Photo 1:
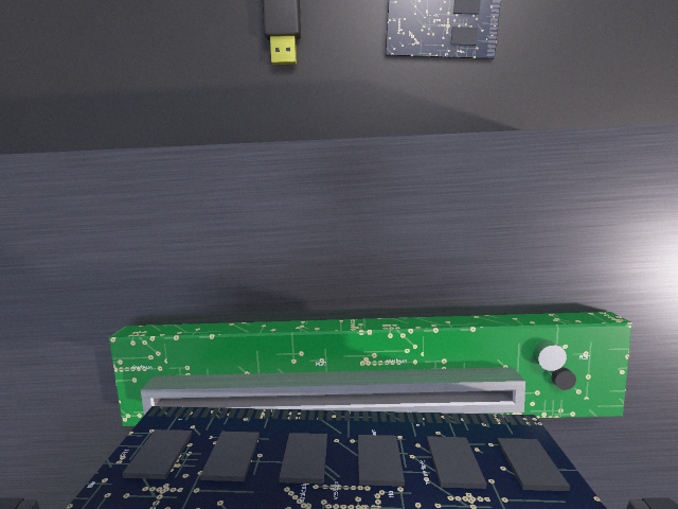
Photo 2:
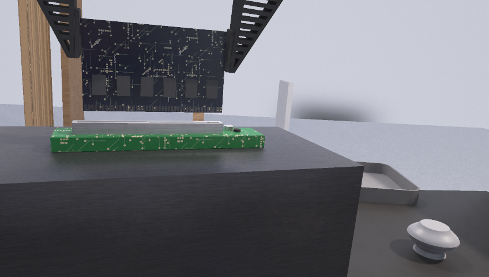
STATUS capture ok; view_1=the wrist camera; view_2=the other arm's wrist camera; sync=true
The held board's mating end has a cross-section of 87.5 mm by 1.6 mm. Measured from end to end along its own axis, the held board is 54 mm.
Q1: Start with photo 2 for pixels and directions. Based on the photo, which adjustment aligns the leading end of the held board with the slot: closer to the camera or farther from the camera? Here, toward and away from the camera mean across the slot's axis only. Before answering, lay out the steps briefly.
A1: Photo 2: leading end at (156, 111), slot at (152, 121)
Photo 1: leading end at (339, 413), slot at (330, 401)
Let g be the gap along the axis, d the offset away from photo 2's camera, and s the offset to the right in photo 2
s ≈ 2.4 mm
In photo 2 it looks 6.6 mm out along the axis: 0.98 g + 0.19 d = 6.6
In photo 1 it looks 2.4 mm out along the axis: 0.52 g - 0.85 d + 0.03 s = 2.4
Solving: g = 6.5 mm, d = 1.2 mm
Final answer: Closer
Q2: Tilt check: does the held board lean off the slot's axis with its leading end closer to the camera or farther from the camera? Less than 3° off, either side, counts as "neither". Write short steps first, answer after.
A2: If it were straight, the held board would be seen about 81° from end-on
It's seen about 80° from end-on
Its tail end leans 81 - 80 = 1° closer to the camera, so its leading end points farther from the camera
Final answer: neither
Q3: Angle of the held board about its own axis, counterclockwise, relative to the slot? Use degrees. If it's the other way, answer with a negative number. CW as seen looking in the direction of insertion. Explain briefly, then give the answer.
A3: Across its leading end, its midline runs from (86, 110) to (218, 112)
Matched to the slot, that would run from (86, 111) to (217, 112)
So it's rolled about 2° clockwise
Final answer: -2
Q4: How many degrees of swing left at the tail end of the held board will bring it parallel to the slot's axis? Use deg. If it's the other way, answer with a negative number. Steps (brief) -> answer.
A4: Leading end at (156, 111)
50 mm back along its center line: (157, 31)
If it were straight, that would be at (158, 31)
The difference has a component of 0.6 px left
At about 1.67 px/mm, that's 0.6 / 1.67 = 0.4 mm
Its tail end leans asin(0.4 / 50) = 0° that way
Final answer: 0
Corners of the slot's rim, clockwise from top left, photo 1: (156, 399), (509, 391), (509, 402), (157, 410)
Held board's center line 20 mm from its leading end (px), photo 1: (337, 478)
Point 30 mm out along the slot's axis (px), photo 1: (323, 498)
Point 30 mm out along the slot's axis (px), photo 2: (153, 75)
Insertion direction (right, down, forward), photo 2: [-0.08, 0.97, 0.22]
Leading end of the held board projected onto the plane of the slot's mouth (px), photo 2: (156, 121)
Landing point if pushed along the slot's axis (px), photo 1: (340, 397)
